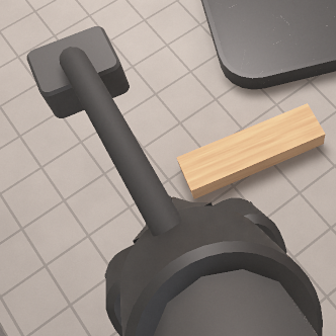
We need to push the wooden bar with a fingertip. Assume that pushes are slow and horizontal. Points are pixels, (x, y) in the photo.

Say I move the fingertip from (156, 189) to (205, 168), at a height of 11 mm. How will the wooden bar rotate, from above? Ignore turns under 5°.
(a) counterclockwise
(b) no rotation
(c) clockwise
b

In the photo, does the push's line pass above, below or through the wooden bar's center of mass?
Through it

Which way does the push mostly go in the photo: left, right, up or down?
right
